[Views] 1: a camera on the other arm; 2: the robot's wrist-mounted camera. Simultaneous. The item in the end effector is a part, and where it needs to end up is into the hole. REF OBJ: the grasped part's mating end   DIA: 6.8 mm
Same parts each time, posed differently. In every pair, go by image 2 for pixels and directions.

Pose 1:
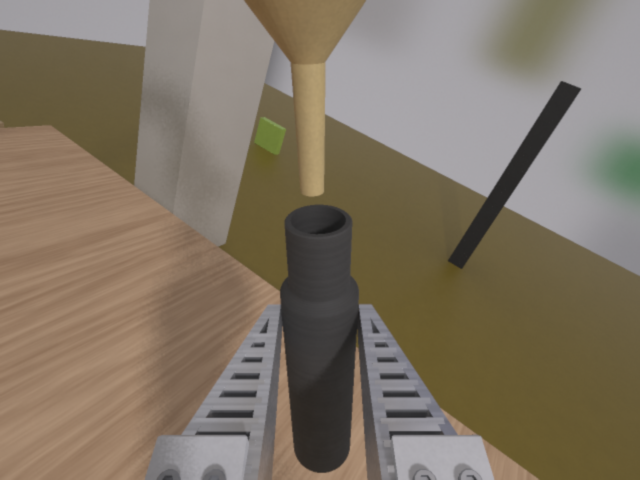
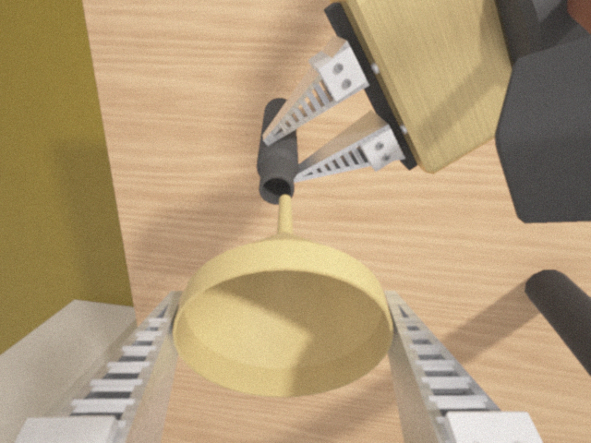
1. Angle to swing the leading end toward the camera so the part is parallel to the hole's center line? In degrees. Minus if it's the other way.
-1

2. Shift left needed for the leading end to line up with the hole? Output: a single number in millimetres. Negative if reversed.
4.1

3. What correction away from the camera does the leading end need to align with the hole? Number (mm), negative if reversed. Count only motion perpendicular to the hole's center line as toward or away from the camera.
1.4

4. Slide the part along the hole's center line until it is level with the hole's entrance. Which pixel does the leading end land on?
[285, 188]

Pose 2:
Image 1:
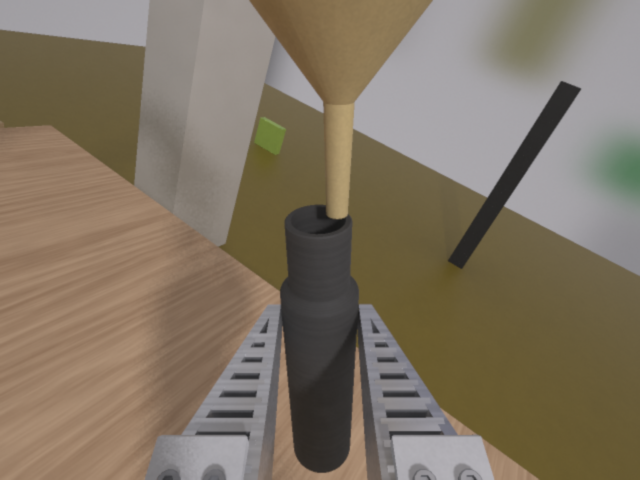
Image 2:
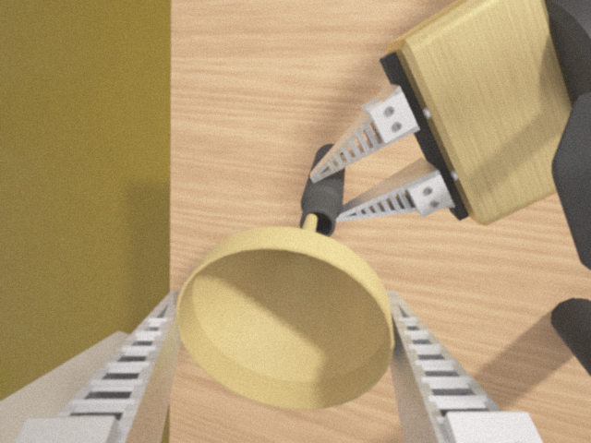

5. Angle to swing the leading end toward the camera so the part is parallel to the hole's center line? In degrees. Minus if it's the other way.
0

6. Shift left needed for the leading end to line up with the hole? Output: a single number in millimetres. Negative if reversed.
-3.4

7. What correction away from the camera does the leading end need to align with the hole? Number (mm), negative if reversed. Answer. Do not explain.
3.3

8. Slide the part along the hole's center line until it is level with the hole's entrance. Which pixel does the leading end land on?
[311, 217]

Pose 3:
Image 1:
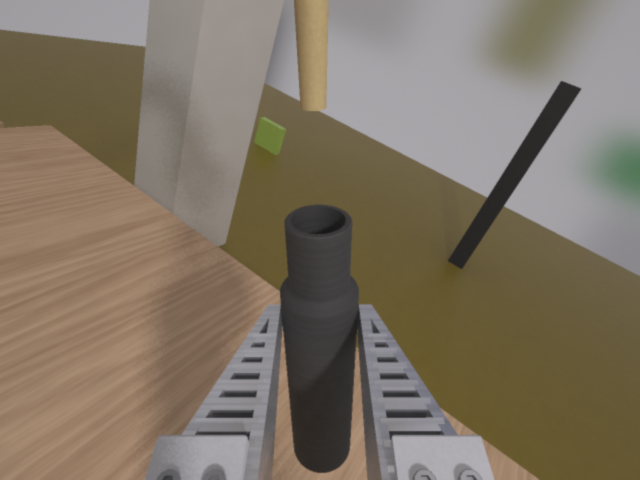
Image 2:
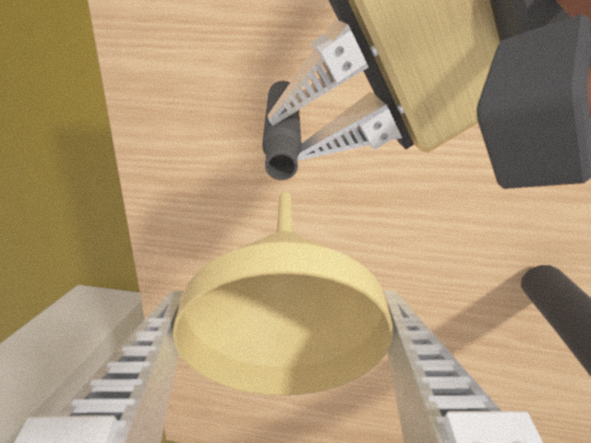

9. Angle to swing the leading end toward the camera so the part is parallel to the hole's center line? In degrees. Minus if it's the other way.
0

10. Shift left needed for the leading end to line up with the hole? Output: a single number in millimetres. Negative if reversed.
2.0

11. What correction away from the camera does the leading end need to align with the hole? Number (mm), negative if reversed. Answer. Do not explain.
0.6

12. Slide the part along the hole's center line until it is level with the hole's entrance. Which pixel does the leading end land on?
[285, 165]

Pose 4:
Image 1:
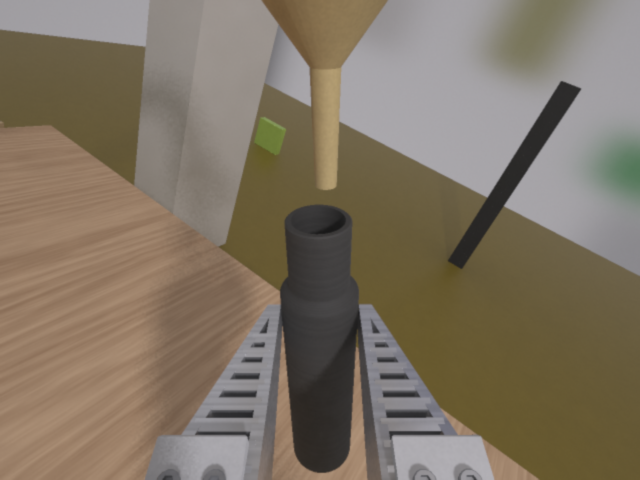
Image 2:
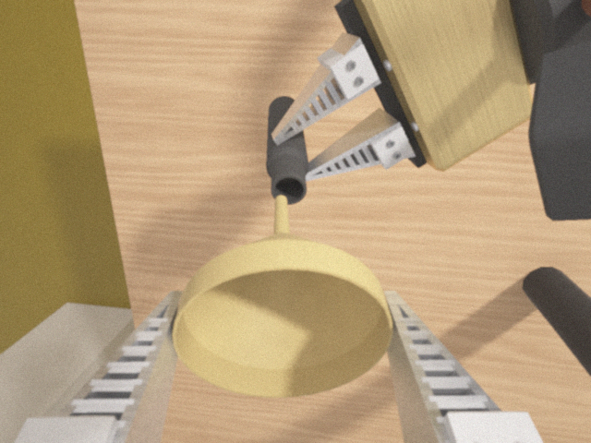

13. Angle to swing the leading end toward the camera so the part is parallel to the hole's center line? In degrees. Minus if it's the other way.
0

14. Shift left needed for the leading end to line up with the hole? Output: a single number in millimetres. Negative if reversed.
-3.9

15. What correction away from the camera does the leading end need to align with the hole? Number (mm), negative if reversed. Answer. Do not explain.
-0.1

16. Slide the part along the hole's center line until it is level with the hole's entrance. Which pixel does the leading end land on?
[280, 191]
